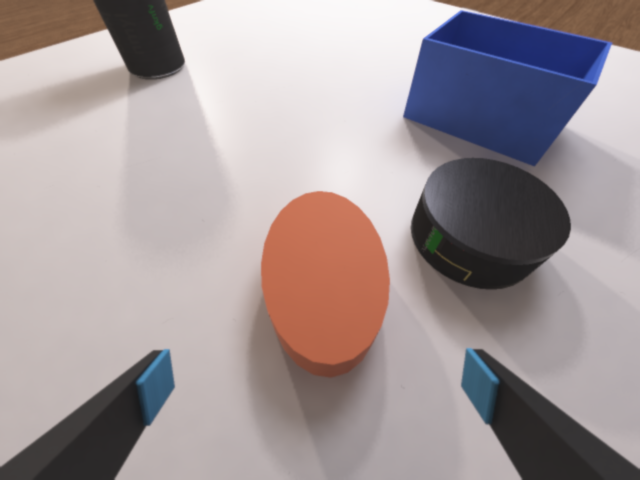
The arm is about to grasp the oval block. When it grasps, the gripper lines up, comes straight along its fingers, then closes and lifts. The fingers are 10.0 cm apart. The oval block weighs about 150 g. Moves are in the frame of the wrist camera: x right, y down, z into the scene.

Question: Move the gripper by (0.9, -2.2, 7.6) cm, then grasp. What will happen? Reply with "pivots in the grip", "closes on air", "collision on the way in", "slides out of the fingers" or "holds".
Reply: holds

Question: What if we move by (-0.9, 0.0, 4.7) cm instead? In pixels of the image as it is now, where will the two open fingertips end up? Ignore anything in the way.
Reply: (201, 327) and (399, 326)

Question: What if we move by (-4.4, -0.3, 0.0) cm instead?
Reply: (44, 359) and (335, 358)
